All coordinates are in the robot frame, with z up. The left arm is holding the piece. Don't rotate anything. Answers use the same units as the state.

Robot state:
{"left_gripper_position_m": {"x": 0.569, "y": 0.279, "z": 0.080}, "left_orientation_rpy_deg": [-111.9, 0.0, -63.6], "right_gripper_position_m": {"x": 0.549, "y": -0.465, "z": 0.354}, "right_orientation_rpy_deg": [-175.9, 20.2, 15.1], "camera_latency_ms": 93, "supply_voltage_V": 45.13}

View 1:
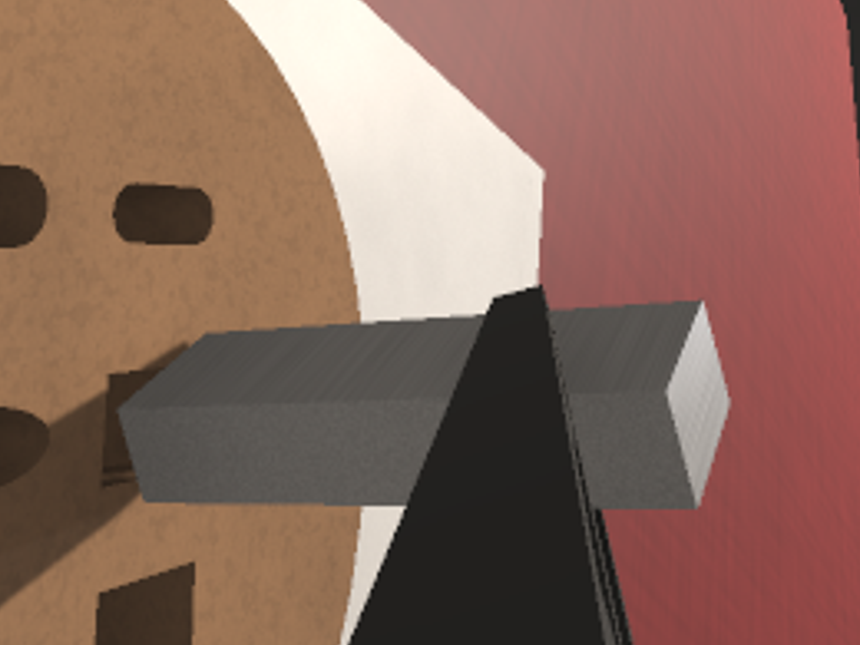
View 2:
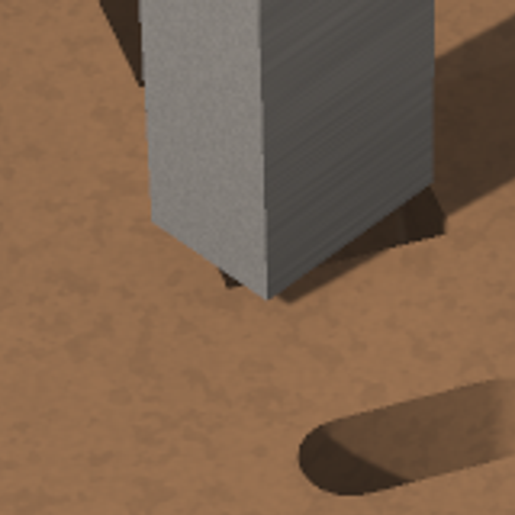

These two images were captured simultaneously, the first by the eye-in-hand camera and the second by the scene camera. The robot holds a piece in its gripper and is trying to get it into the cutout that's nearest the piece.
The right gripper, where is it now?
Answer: {"x": 0.549, "y": -0.465, "z": 0.354}
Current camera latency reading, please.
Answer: 93 ms
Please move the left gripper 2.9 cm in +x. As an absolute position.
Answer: {"x": 0.598, "y": 0.279, "z": 0.080}
